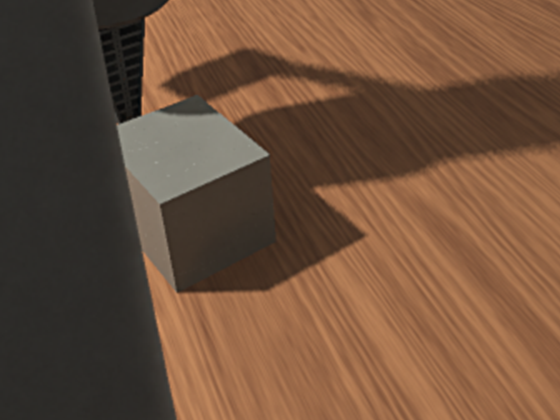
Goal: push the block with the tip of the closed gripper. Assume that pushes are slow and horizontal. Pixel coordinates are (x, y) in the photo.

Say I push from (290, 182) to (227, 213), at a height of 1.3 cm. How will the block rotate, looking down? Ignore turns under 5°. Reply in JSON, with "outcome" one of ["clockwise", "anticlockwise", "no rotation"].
{"outcome": "clockwise"}
